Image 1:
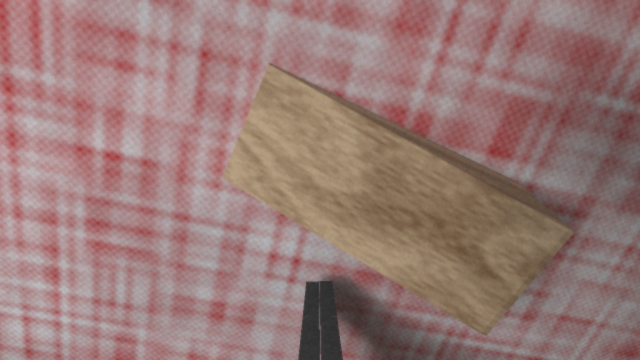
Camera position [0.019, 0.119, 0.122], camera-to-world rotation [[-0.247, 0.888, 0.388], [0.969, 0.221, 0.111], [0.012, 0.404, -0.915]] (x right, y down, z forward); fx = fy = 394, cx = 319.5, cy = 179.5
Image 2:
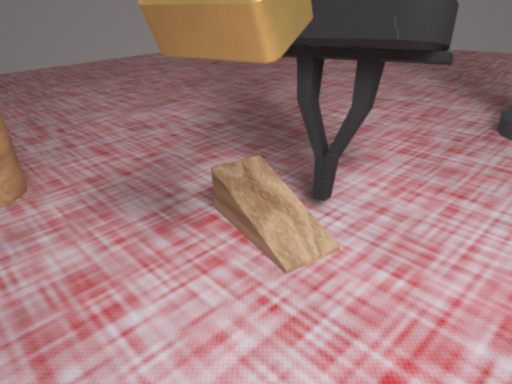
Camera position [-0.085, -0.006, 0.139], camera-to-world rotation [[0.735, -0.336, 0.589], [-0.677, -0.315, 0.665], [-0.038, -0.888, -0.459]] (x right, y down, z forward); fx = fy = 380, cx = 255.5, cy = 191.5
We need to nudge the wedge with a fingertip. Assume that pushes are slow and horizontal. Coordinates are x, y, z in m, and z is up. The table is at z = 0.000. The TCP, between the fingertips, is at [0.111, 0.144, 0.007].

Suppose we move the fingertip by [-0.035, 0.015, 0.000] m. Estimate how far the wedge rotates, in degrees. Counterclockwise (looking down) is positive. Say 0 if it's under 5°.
0
